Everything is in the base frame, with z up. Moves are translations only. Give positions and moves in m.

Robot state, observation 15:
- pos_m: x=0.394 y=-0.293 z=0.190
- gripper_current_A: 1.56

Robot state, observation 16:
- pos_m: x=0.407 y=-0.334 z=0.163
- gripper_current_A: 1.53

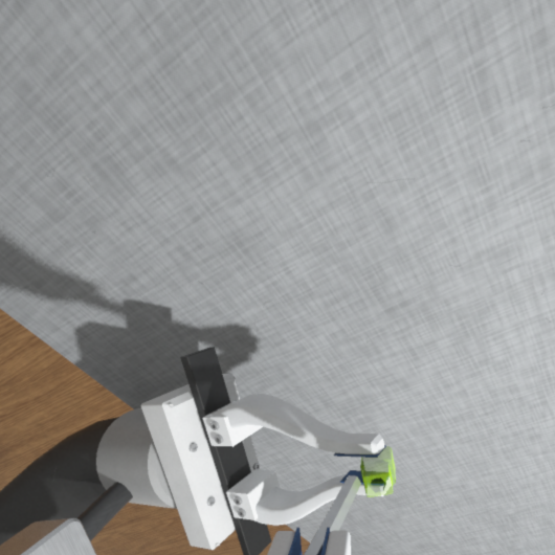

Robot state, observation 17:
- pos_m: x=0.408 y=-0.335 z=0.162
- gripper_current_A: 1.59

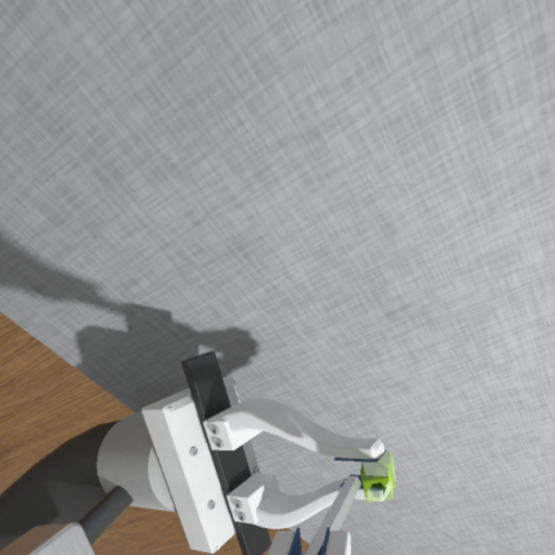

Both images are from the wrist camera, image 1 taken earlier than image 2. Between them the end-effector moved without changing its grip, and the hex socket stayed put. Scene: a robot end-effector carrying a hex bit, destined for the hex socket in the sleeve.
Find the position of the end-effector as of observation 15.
x=0.394 y=-0.293 z=0.190
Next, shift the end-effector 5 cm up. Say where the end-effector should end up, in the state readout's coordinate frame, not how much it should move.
x=0.408 y=-0.335 z=0.212
